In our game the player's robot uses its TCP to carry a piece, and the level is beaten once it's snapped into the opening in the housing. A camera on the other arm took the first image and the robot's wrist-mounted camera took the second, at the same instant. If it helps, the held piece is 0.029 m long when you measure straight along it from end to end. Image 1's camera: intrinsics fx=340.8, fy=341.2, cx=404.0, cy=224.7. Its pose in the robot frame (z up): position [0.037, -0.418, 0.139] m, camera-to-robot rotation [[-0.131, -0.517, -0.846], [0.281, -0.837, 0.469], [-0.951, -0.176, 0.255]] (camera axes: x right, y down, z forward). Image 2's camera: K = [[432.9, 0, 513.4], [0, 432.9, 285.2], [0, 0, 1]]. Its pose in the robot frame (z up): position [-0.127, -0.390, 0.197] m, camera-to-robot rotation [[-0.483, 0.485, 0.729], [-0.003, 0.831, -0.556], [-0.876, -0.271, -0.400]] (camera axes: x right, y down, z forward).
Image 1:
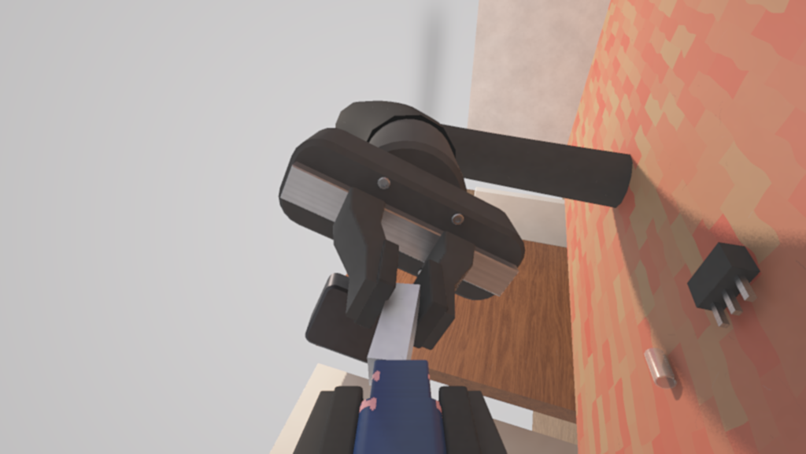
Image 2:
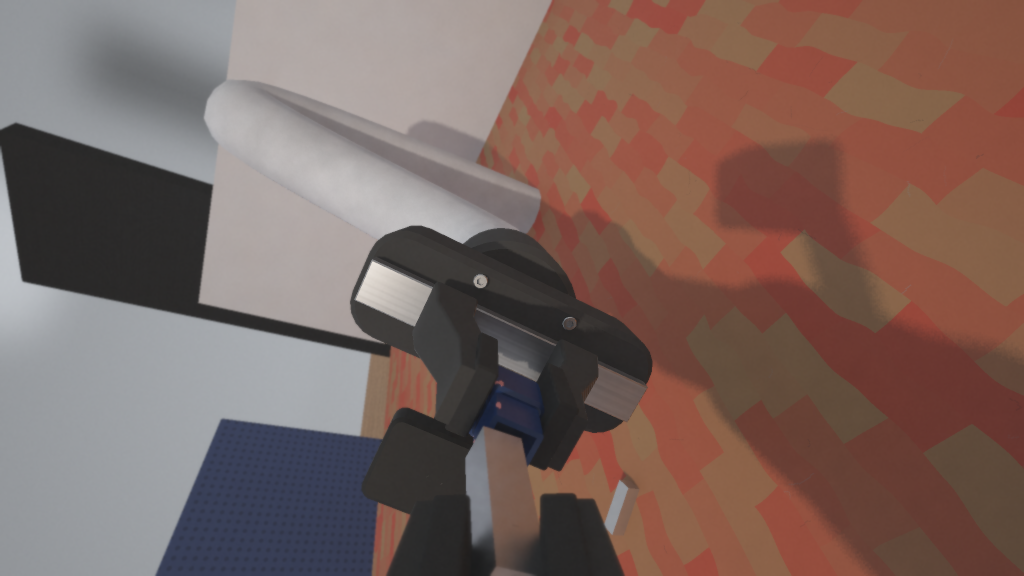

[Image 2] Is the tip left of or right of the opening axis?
left
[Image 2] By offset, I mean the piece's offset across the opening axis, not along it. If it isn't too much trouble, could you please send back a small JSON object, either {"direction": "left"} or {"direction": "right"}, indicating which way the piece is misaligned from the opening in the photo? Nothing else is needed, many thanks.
{"direction": "left"}
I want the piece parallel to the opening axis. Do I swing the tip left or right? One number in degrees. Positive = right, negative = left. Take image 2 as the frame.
5
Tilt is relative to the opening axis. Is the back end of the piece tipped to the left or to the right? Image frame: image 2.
right
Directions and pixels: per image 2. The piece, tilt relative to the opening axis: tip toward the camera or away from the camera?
toward
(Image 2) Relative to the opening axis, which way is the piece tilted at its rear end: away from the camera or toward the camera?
away
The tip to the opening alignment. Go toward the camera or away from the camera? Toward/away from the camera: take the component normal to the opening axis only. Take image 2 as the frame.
away
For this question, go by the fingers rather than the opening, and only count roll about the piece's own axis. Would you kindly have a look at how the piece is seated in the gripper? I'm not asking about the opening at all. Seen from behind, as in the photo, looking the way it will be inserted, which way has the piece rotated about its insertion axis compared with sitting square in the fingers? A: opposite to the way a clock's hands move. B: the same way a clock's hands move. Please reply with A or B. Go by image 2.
B
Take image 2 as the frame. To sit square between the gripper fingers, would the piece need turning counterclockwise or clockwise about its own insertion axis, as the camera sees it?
Counterclockwise
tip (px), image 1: (386, 373)
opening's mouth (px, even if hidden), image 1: (401, 381)
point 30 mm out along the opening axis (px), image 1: (402, 306)
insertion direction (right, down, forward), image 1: [0.00, 0.32, -0.95]
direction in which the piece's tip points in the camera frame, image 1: [-0.15, 0.42, -0.90]
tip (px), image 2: (493, 448)
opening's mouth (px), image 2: (507, 447)
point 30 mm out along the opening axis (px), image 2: (513, 568)
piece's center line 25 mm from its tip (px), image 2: (506, 565)
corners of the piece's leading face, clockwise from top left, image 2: (483, 426), (521, 438), (502, 469), (465, 458)
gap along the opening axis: 2.0 mm
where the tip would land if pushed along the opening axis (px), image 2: (493, 442)
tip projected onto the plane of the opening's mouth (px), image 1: (386, 380)
